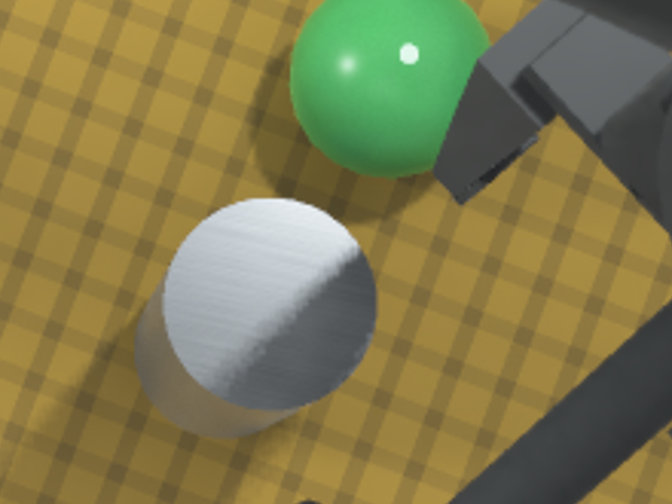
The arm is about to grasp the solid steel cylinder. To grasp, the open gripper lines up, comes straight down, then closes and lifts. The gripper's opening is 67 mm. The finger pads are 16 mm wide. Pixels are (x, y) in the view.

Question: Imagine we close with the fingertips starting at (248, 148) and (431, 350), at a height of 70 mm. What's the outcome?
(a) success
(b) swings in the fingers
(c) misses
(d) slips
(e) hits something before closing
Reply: d
